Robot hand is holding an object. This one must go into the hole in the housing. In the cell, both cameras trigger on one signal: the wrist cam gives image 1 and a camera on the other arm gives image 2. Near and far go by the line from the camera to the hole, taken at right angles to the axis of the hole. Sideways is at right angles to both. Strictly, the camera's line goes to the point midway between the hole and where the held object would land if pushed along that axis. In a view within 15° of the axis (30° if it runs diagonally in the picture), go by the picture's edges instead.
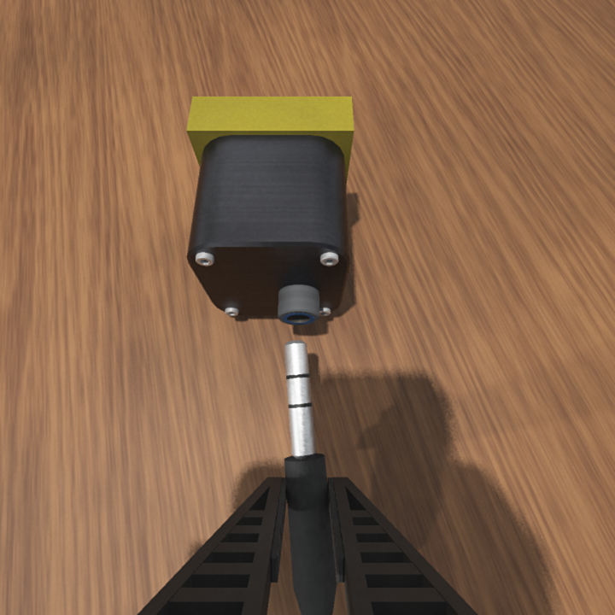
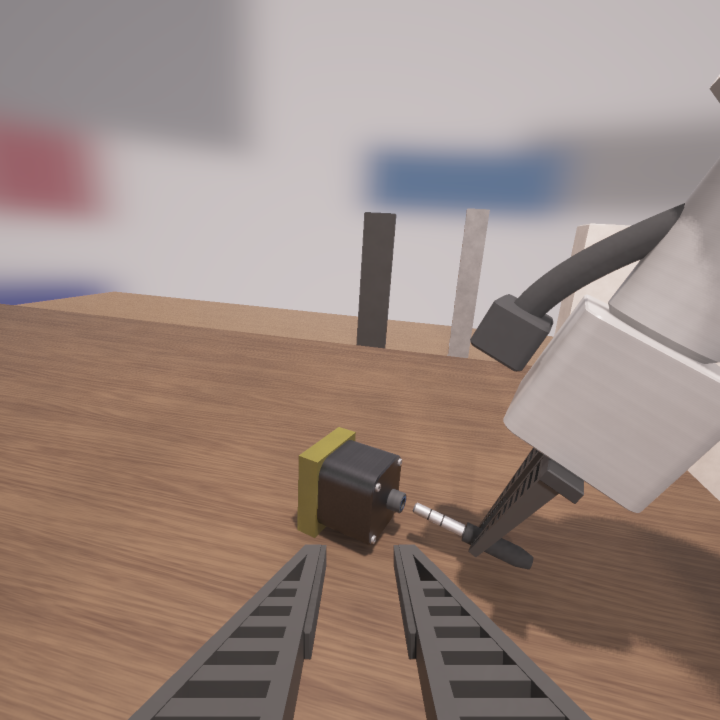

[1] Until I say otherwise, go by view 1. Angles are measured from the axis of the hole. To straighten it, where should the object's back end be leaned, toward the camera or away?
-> It should be leaned toward the camera.
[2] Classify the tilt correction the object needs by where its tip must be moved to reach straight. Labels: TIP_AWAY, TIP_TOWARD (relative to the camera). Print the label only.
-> TIP_AWAY
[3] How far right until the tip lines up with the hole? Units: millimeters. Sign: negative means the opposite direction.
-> 1.0
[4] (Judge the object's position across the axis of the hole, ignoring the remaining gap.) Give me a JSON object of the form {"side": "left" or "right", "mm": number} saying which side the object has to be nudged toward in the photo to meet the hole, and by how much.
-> {"side": "right", "mm": 1.0}
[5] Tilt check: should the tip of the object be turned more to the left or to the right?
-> right
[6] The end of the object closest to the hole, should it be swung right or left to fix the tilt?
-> It should be swung right.
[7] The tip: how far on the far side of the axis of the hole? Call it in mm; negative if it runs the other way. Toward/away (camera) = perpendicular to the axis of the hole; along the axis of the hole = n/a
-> -1.0
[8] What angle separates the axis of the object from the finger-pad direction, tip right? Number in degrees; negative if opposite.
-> -5
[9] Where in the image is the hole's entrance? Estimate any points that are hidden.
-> [298, 318]
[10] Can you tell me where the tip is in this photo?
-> [295, 341]
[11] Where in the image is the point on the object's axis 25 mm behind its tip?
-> [302, 436]
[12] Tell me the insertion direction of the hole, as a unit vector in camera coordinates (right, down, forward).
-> [0.00, -0.92, 0.39]
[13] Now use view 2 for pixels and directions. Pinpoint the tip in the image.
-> [414, 507]
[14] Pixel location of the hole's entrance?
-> [403, 503]
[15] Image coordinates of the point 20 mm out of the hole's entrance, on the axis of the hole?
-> [435, 515]
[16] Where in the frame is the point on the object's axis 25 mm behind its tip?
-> [455, 527]
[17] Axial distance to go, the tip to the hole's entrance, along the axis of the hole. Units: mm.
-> 7.2 mm
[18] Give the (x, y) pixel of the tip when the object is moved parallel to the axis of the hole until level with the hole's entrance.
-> [402, 502]
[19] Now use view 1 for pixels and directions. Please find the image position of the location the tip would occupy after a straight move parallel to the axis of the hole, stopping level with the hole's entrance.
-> [295, 317]
